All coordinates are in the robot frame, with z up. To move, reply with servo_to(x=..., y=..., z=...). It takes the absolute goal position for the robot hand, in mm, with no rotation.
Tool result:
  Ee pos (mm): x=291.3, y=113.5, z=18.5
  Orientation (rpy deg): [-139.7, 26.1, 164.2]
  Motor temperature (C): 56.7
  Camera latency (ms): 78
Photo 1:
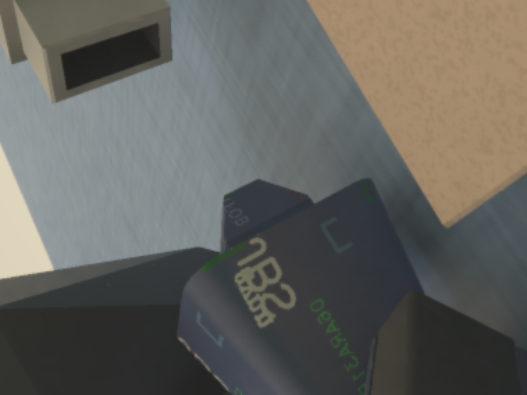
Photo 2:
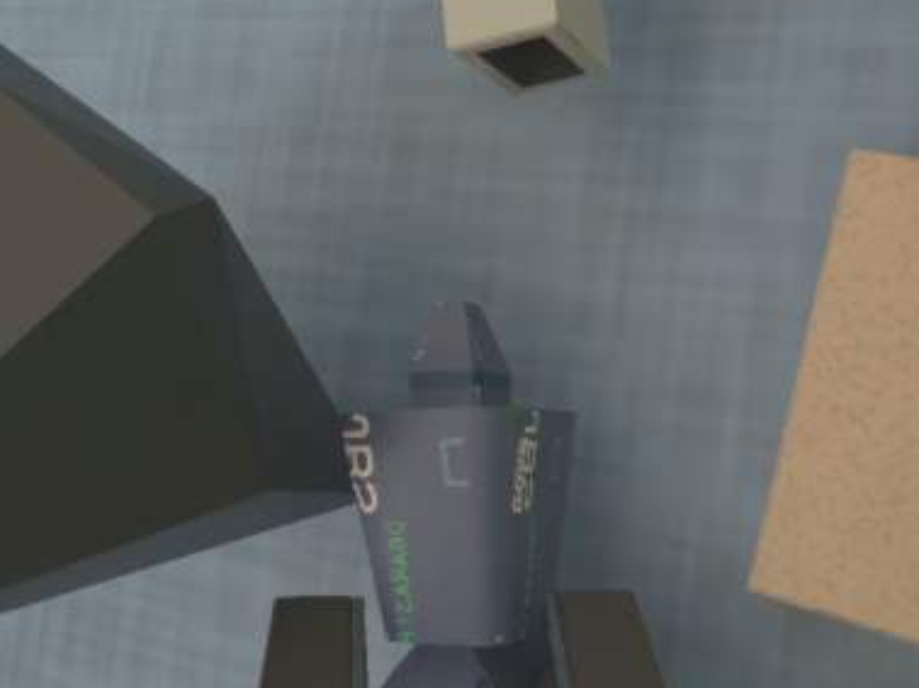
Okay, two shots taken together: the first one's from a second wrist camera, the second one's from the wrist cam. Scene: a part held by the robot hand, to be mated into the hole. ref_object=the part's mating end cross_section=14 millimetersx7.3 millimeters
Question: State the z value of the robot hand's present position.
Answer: 18.5
